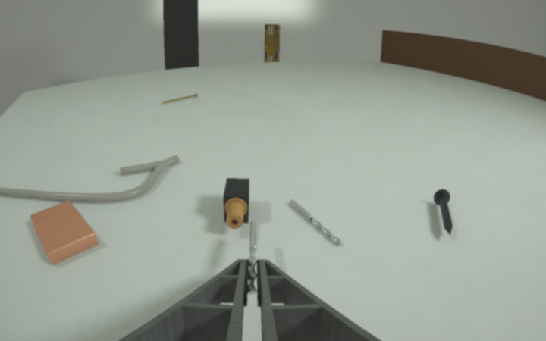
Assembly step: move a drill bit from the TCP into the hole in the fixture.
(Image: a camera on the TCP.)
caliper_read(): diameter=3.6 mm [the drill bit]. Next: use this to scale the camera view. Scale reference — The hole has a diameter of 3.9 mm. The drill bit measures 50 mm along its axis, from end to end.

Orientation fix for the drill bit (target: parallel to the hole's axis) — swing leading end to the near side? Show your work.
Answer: If it were straight, the drill bit would be seen about 35° from end-on
It's seen about 31° from end-on
Its tail end leans 35 - 31 = 4° to the near side, so its leading end points to the far side
Answer: yes
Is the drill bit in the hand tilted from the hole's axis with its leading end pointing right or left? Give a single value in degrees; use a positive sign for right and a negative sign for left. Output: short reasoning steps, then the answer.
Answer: Leading end at (253, 223)
30 mm back along its center line: (252, 259)
If it were straight, that would be at (253, 263)
The difference has a component of 0.8 px left
At about 2.42 px/mm, that's 0.8 / 2.42 = 0.3 mm
Its tail end leans asin(0.3 / 30) = 1° that way, so its leading end points right
Answer: 1
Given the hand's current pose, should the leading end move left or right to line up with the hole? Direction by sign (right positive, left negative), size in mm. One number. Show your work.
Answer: Leading end at (253, 223), hole at (234, 222)
Gap along the axis ≈ 8.4 mm
Pushed straight in, it lands at (254, 213)
Its miss has a component of 19.1 px right
Scale that way ≈ 1.9 px/mm
Offset = 19.1 / 1.9 = 10.1 mm
Answer: -10.1
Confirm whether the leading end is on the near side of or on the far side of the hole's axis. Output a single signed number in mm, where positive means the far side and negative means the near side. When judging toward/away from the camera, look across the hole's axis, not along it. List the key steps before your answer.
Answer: Leading end at (253, 223), hole at (234, 222)
Gap along the axis ≈ 8.4 mm
Pushed straight in, it lands at (254, 213)
Its miss has a component of 9.7 px to the near side
Scale that way ≈ 1.56 px/mm
Offset = 9.7 / 1.56 = 6.2 mm
Answer: -6.2
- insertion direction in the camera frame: [0.01, -0.38, 0.92]
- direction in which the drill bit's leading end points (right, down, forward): [0.02, -0.31, 0.95]
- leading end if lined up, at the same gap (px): (233, 231)
